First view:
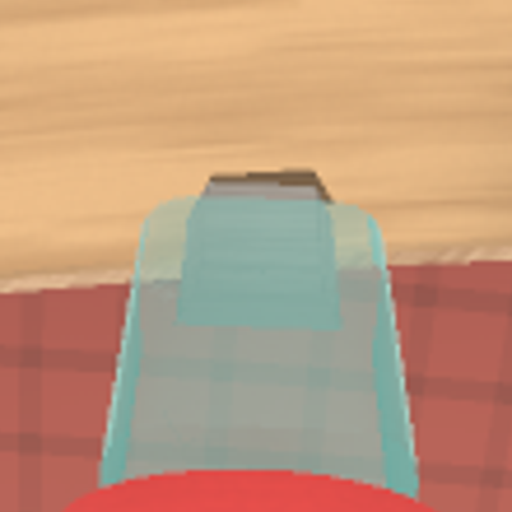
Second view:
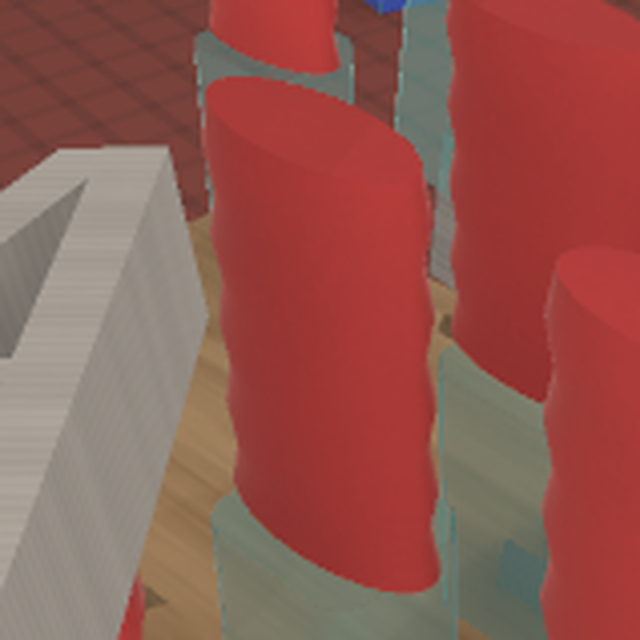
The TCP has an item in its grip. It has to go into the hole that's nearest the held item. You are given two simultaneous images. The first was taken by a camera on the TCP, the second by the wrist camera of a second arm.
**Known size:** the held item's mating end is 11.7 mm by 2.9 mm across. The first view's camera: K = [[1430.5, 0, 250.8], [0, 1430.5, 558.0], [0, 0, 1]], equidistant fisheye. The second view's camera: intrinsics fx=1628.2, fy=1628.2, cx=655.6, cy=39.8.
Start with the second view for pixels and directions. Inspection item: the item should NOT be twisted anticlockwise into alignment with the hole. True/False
False
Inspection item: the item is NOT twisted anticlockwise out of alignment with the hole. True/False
True
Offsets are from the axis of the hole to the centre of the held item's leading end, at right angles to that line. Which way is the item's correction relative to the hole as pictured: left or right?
Right
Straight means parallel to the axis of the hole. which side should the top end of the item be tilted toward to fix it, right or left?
left
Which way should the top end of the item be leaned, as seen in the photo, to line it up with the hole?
Left
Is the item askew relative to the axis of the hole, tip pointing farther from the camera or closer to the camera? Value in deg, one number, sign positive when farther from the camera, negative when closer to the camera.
-5
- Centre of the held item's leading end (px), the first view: (261, 199)
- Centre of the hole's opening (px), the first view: (263, 190)
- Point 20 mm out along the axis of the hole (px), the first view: (262, 262)
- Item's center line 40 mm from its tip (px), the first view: (257, 488)
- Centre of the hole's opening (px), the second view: (472, 339)
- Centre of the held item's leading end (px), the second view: (462, 286)
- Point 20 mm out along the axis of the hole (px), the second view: (470, 200)
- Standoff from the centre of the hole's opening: 8.8 mm
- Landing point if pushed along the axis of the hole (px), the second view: (462, 346)
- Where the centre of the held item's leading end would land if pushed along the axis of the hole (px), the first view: (261, 171)
